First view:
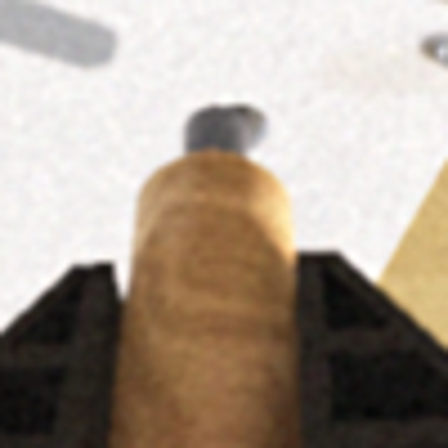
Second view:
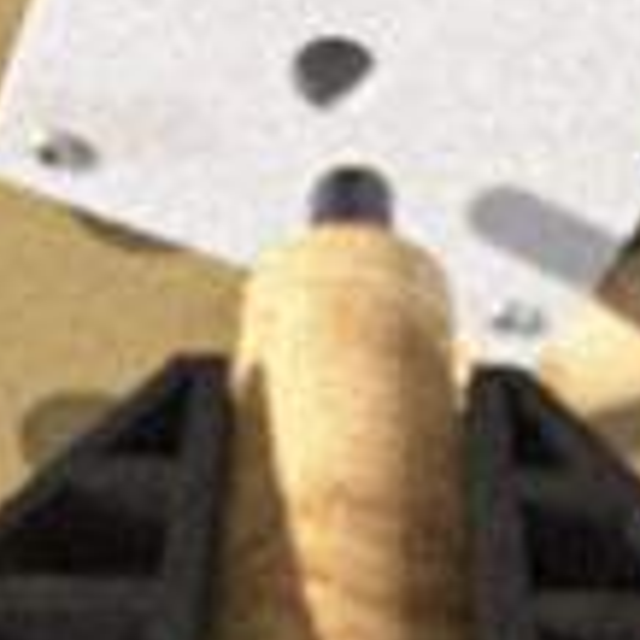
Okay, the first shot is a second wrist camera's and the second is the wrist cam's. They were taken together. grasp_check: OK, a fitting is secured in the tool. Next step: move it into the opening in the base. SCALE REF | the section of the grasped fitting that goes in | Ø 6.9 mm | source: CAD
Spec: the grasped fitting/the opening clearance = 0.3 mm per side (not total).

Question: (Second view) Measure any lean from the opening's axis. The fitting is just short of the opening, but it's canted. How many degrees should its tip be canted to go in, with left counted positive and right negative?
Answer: -2°

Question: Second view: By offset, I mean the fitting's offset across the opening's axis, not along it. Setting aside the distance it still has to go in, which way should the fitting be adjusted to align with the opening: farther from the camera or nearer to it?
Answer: Nearer

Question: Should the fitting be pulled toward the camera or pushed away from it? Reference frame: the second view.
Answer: pulled

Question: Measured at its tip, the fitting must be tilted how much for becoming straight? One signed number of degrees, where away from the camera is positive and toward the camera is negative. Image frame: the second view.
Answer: +2°

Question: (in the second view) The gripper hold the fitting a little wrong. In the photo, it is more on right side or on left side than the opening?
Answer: Right side
